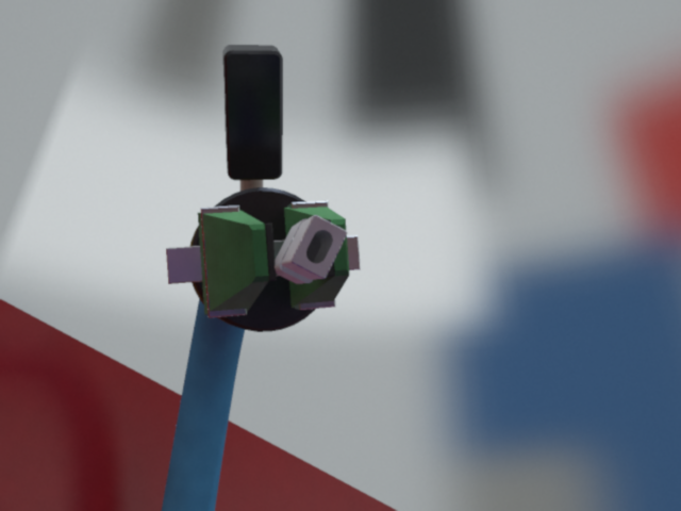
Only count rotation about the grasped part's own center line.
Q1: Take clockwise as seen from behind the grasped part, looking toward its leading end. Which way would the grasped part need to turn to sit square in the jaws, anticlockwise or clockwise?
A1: Clockwise
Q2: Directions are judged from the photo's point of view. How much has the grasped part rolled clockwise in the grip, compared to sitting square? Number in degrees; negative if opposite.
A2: +31
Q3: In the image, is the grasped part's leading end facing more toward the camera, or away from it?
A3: Toward
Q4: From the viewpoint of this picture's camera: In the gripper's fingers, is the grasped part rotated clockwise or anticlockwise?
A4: Clockwise
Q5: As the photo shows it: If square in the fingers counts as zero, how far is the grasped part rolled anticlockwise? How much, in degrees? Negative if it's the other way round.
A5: -31
